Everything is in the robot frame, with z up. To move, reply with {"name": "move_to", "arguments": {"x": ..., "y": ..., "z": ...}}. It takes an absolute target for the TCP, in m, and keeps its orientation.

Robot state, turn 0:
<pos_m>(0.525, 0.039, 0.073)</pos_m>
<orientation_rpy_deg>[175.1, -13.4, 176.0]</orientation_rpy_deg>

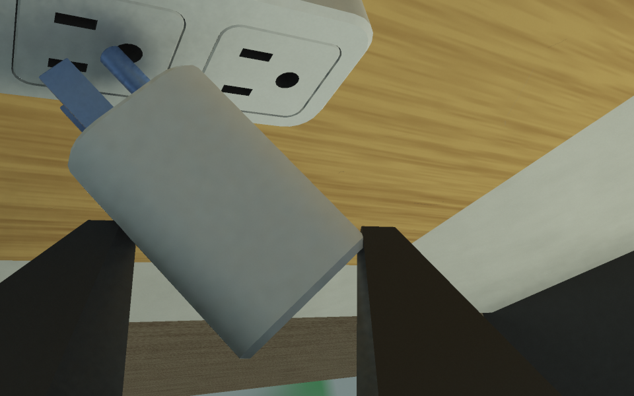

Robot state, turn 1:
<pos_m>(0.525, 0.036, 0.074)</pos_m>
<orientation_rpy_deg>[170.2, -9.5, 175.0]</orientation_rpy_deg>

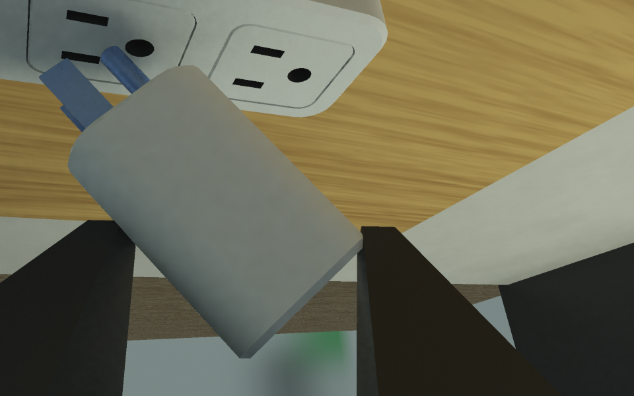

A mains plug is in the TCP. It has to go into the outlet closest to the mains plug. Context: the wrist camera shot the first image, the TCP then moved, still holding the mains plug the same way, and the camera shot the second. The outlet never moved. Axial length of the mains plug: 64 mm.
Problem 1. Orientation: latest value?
[170.2, -9.5, 175.0]

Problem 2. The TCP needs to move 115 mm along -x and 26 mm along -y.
{"name": "move_to", "arguments": {"x": 0.410, "y": 0.010, "z": 0.074}}

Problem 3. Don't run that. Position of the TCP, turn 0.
(0.525, 0.039, 0.073)
